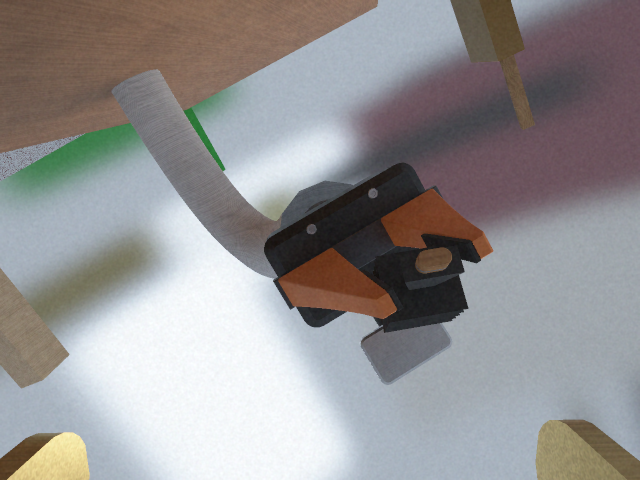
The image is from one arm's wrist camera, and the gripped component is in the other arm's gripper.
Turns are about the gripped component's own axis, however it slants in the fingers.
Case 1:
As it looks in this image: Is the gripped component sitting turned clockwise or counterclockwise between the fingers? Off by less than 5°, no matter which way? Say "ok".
clockwise
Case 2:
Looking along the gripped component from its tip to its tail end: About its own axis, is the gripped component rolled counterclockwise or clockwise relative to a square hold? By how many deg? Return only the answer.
21° clockwise
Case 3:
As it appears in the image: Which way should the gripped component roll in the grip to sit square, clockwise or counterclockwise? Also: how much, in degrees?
21° counterclockwise
